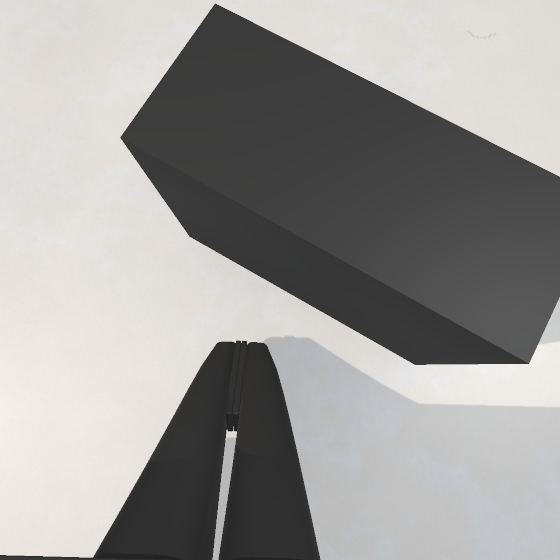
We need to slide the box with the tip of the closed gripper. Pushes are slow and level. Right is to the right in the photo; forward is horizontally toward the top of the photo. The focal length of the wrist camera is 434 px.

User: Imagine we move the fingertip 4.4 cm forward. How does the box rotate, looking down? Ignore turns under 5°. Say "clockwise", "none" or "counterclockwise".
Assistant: clockwise

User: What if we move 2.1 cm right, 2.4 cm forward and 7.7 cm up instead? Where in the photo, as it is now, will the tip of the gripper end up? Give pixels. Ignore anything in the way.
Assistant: (401, 66)

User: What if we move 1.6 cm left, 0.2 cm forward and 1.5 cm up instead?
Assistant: (166, 338)
